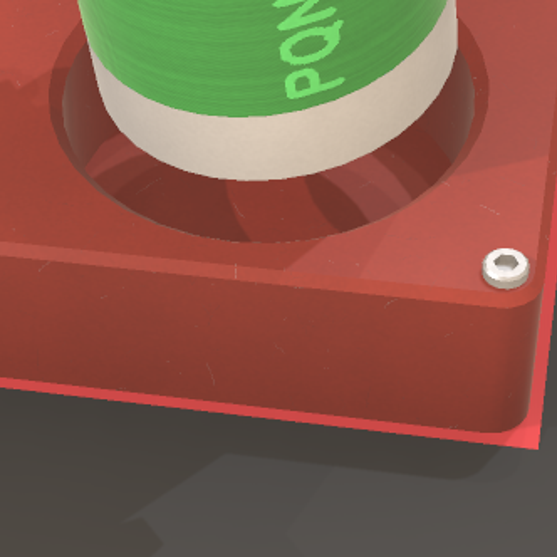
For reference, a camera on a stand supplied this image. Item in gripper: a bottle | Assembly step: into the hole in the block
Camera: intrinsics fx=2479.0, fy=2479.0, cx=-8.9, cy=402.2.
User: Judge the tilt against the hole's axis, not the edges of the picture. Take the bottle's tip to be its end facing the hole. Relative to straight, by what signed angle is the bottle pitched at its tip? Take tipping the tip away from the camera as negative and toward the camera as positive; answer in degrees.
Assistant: -2°
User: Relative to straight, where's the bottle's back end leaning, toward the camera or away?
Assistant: It's leaning toward the camera.
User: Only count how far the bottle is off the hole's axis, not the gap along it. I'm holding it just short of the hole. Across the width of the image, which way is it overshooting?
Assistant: To the right.
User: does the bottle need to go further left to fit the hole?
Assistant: yes
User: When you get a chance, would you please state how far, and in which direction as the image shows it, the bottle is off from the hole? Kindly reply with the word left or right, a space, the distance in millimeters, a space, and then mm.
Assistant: right 1.5 mm
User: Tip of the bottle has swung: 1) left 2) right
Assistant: 2
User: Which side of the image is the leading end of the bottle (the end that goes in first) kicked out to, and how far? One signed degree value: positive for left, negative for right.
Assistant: -7°
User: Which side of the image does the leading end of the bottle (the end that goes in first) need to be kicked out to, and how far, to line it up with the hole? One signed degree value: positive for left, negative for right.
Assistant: 7°
